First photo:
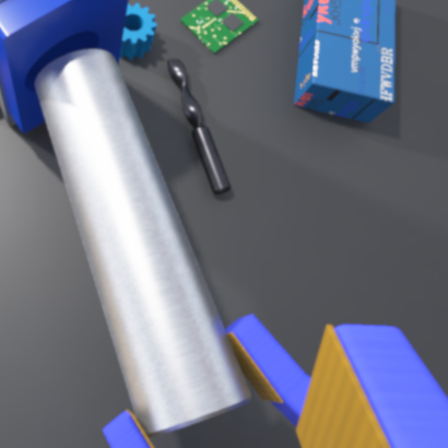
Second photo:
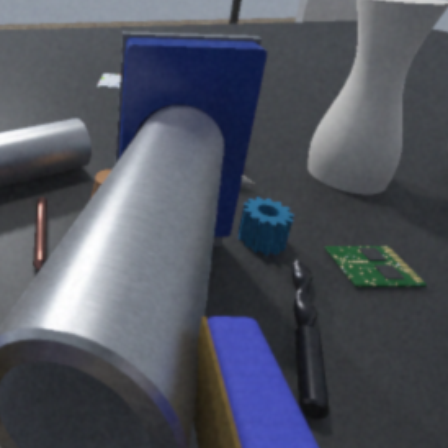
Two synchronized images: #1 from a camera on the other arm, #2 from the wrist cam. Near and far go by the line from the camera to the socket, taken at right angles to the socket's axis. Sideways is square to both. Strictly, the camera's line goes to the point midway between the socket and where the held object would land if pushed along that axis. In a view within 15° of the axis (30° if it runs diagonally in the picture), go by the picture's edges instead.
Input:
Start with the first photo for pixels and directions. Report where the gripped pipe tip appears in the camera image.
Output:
(75, 74)

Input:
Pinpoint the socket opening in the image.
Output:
(62, 62)

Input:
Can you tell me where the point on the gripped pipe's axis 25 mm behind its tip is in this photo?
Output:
(92, 122)

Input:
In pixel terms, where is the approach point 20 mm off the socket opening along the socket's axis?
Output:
(87, 94)

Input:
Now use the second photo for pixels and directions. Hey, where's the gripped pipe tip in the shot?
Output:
(180, 145)

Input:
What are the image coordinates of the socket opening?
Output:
(175, 143)

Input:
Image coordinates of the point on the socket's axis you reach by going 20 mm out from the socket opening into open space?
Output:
(182, 163)

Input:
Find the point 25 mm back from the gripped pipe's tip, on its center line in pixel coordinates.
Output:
(172, 166)

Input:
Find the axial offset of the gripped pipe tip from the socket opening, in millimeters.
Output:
10.7

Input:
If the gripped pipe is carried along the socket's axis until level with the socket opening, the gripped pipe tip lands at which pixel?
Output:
(177, 135)

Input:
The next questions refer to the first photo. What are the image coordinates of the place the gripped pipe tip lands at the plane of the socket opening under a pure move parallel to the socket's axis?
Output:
(62, 57)

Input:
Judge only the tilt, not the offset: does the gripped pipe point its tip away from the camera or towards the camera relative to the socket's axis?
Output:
Away

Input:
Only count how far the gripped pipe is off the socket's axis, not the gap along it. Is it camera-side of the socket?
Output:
Yes.

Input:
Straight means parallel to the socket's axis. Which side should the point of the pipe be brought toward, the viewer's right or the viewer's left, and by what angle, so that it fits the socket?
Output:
The viewer's left, 15°

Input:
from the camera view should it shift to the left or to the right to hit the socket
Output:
to the left

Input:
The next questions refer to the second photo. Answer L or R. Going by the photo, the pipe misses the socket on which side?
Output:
R
